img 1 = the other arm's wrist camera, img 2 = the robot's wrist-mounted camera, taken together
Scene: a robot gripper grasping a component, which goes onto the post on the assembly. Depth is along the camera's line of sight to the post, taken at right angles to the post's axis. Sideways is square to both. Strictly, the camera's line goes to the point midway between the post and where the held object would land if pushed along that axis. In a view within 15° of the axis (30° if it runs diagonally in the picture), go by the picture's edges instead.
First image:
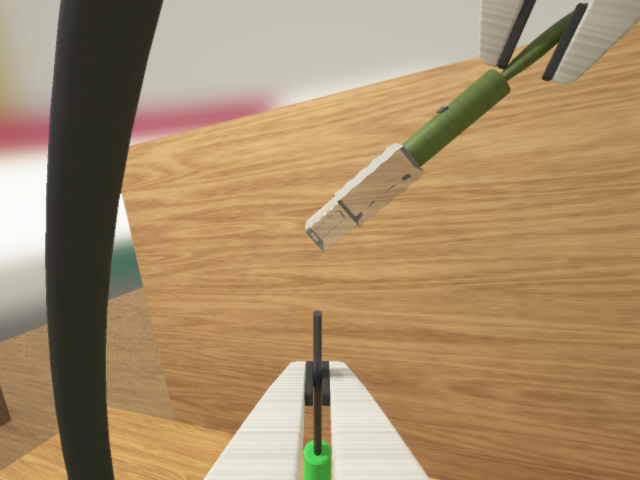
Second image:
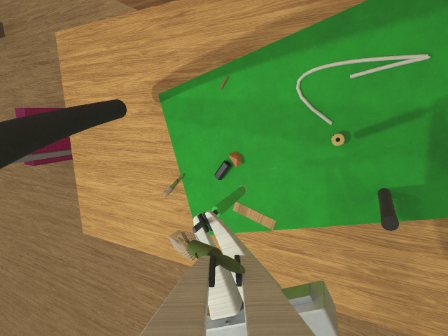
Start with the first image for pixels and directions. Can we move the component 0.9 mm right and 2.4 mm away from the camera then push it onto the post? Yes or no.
No. That move goes the wrong way. Swing the component's back end 49 deg left and 7 deg away from the camera, pivoting on its leading end. Turn it 4 deg clockwise, as seen from its back end. Shift the component 0.9 mm right and 2.4 mm towards the camera. Then slide it straight on.
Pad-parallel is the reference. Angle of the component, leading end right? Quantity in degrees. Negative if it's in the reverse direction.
-27
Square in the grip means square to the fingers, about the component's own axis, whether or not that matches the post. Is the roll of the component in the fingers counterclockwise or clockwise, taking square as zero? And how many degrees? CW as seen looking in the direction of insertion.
Counterclockwise, 29 deg
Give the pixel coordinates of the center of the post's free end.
(317, 313)
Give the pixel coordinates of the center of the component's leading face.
(314, 237)
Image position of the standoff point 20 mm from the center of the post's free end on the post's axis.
(317, 250)
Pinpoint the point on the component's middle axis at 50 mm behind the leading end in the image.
(448, 123)
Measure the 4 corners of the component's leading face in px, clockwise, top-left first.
(305, 221), (323, 241), (324, 253), (304, 231)
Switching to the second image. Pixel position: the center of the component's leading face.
(177, 239)
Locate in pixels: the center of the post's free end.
(193, 230)
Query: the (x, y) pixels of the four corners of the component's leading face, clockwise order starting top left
(167, 236), (178, 229), (185, 242), (175, 249)
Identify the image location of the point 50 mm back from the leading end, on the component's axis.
(202, 251)
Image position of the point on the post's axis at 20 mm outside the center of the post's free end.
(181, 240)
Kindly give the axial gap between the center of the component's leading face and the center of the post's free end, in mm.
23.6 mm
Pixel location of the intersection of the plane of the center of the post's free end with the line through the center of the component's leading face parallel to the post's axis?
(191, 227)
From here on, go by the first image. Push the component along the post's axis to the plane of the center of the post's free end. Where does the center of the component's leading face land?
(314, 310)
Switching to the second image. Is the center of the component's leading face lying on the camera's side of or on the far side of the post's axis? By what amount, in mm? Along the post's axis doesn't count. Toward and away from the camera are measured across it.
Far side, 0.2 mm
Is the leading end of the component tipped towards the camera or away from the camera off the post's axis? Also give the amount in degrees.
Away, 47 deg
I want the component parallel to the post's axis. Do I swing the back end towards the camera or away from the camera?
Away
